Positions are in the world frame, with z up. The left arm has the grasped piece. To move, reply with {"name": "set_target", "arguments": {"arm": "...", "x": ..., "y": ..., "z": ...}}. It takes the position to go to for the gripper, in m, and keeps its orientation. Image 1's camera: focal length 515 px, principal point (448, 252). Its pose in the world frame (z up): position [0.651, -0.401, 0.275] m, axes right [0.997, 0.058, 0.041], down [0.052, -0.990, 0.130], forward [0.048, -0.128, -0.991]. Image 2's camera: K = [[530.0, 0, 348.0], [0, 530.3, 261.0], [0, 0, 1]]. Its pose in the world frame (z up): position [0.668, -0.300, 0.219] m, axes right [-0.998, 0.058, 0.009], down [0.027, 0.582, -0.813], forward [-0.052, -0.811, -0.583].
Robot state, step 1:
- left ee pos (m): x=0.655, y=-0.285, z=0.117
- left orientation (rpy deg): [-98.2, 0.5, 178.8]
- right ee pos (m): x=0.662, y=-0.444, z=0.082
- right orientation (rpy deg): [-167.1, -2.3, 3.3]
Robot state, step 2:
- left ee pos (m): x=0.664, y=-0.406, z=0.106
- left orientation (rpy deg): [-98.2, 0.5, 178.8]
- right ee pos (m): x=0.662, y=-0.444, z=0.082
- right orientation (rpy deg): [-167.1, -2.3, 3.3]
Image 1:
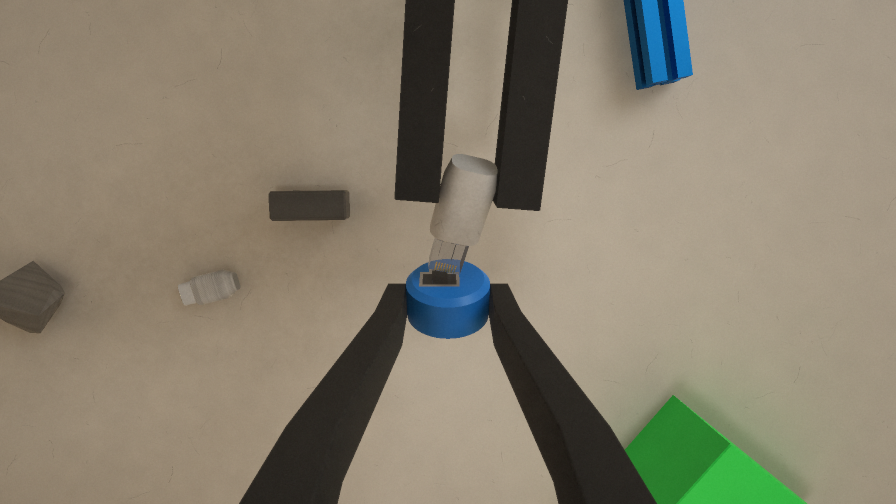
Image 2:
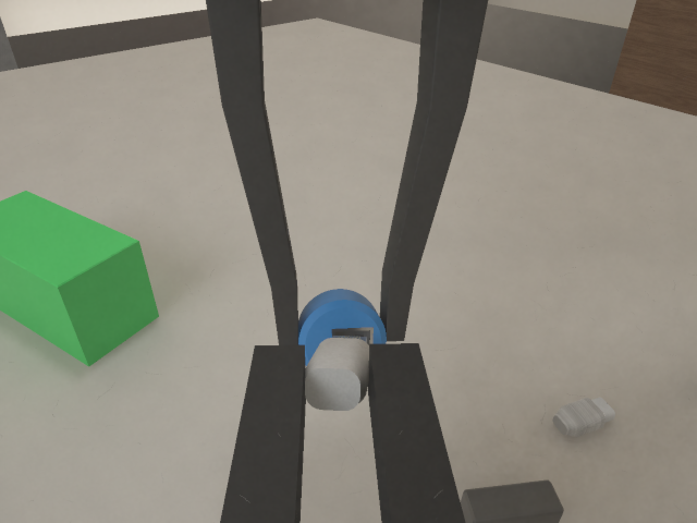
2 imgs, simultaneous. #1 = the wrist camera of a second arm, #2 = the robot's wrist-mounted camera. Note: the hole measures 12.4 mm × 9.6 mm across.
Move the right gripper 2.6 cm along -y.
{"name": "set_target", "arguments": {"arm": "right", "x": 0.662, "y": -0.470, "z": 0.082}}

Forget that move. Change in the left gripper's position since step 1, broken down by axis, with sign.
x=0.009, y=-0.121, z=-0.011
